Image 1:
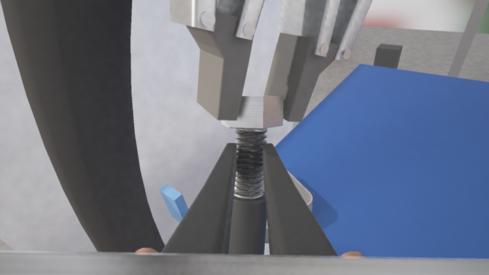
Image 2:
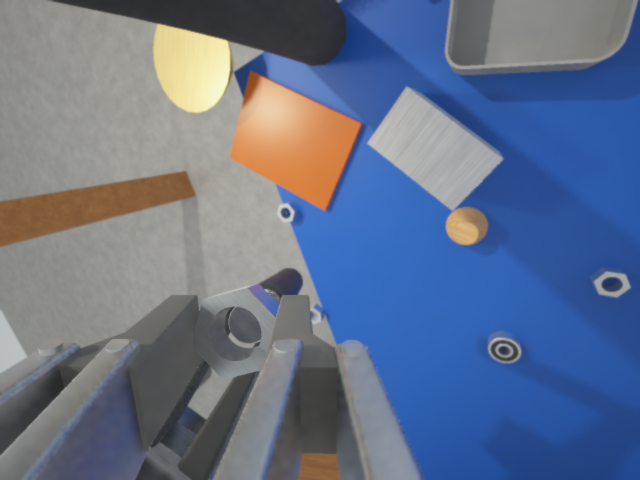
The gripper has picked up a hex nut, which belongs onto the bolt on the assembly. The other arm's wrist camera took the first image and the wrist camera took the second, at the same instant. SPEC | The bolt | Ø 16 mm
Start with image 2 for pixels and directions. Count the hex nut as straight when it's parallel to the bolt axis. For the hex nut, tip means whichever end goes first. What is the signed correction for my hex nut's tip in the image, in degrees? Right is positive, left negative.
-4°
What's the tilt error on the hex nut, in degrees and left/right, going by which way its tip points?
4° right
